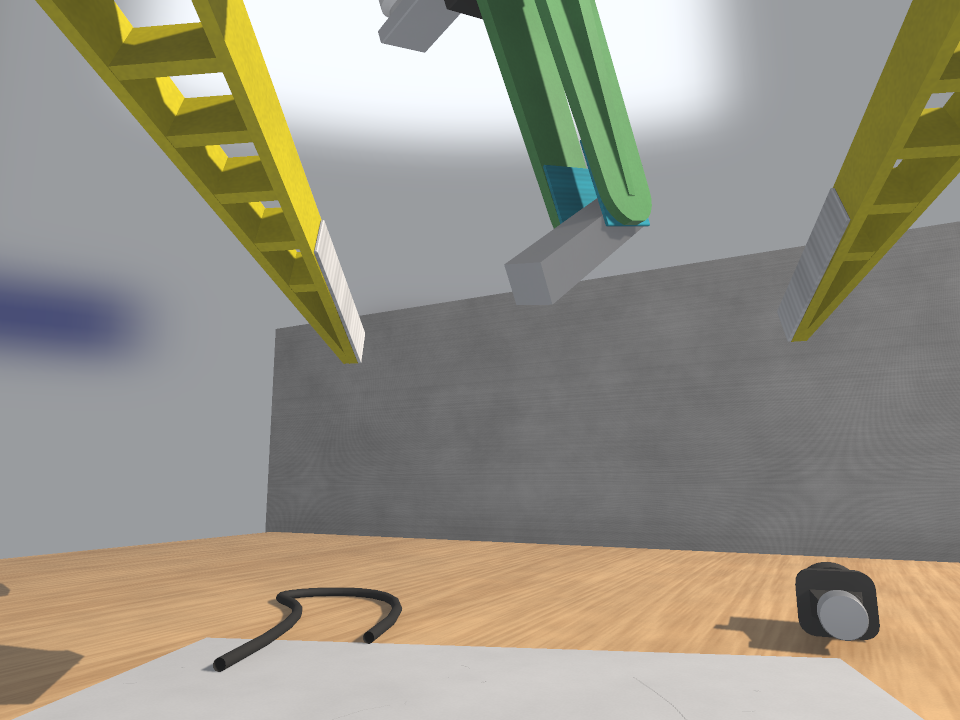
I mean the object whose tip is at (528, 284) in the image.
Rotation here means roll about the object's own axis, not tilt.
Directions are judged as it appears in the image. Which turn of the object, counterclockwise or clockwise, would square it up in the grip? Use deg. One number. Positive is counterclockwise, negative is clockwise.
+20
